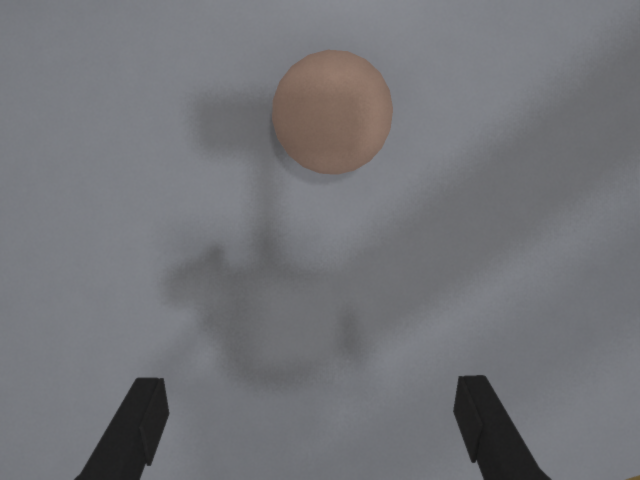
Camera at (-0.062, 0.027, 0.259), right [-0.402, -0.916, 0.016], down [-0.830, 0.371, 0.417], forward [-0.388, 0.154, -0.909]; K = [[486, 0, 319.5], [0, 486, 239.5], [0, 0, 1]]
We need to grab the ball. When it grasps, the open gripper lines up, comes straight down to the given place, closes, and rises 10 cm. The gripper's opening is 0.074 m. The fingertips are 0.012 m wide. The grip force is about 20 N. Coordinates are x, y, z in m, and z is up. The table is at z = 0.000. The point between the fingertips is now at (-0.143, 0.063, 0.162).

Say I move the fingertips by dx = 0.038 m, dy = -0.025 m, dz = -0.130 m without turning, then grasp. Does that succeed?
Yes.

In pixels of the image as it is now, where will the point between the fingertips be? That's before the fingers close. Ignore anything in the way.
(328, 119)

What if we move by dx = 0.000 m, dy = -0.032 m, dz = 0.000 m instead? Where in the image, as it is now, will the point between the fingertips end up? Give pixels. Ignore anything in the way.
(430, 352)

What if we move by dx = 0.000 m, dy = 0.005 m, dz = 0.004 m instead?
(292, 411)

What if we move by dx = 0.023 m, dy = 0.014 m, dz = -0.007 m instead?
(225, 327)
